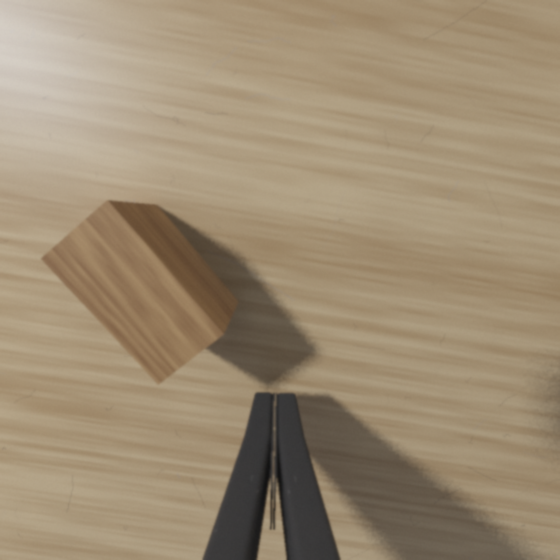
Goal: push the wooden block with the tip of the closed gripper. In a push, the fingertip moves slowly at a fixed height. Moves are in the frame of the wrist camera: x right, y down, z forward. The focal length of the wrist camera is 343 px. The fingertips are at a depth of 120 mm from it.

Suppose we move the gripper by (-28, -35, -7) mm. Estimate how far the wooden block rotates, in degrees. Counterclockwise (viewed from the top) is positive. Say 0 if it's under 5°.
0

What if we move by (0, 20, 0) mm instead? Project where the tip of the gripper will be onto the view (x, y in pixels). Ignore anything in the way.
(274, 469)
